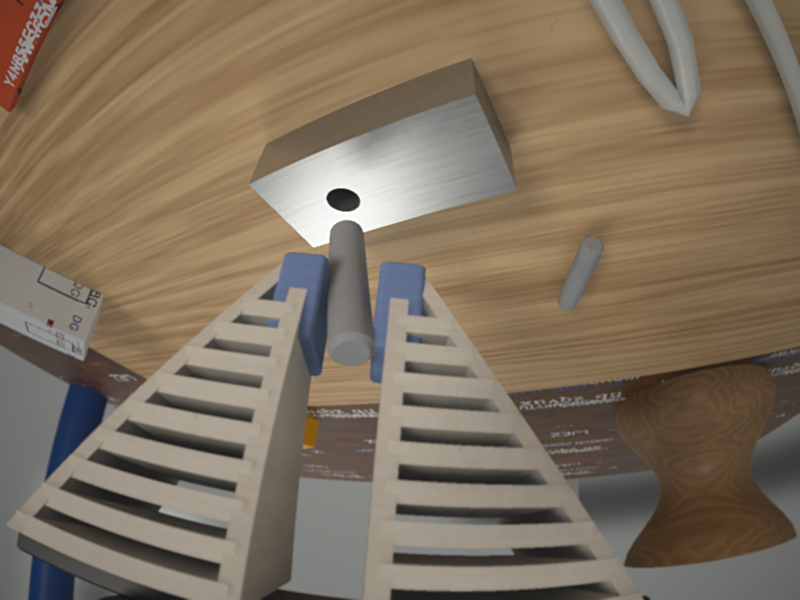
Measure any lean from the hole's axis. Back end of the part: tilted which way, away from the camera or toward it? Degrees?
Toward the camera, 21°
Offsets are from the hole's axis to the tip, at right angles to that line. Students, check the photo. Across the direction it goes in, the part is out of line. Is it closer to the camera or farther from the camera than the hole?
Closer
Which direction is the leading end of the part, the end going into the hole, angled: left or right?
left
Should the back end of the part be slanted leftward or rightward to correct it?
It should be slanted leftward.
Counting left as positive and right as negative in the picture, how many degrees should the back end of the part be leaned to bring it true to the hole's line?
6°
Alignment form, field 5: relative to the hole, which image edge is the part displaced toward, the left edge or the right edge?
Right edge
